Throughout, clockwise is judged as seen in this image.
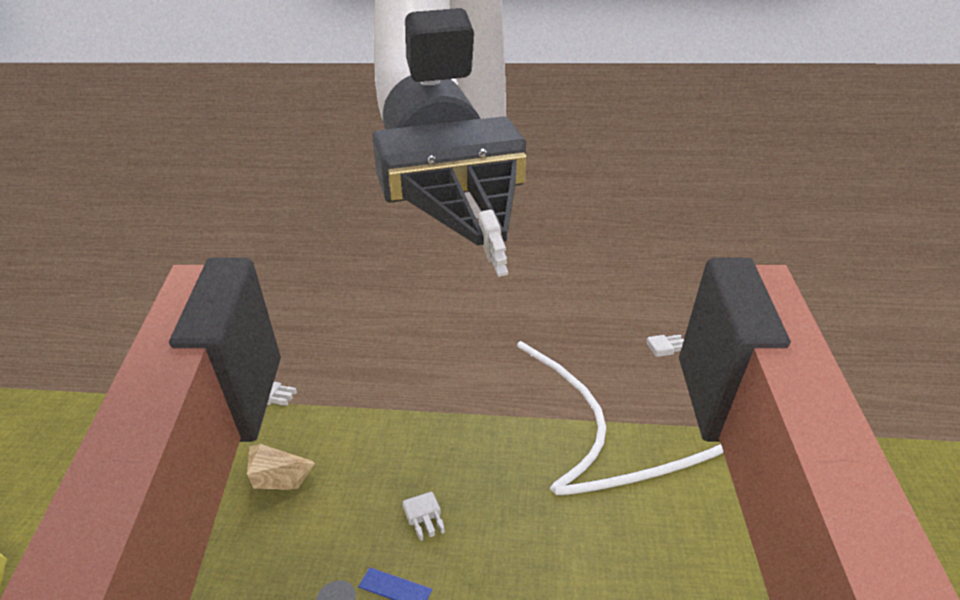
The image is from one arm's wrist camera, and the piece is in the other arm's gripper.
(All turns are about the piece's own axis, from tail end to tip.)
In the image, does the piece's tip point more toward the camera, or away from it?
toward
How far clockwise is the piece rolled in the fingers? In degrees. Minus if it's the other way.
-6
